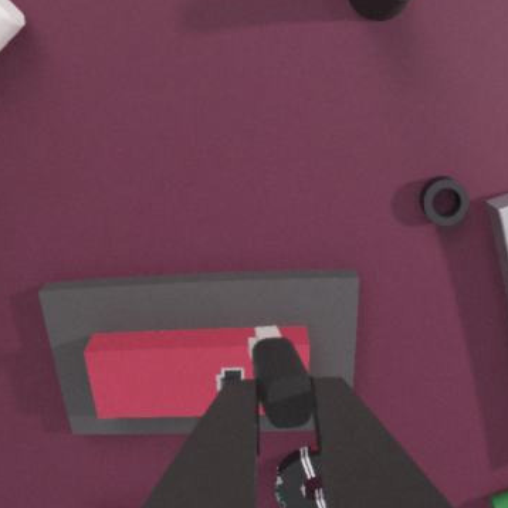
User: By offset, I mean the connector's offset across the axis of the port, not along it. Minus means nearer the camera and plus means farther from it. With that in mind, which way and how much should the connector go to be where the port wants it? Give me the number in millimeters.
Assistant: +39.4 mm
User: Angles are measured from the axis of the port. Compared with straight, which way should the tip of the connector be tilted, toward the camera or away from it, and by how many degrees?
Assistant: Toward the camera, 7°
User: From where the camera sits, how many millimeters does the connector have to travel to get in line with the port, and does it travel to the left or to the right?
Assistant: 11.2 mm, to the left
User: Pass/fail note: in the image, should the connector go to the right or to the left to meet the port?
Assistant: To the left
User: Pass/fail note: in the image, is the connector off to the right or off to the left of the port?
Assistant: Off to the right
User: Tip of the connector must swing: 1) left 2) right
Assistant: 2
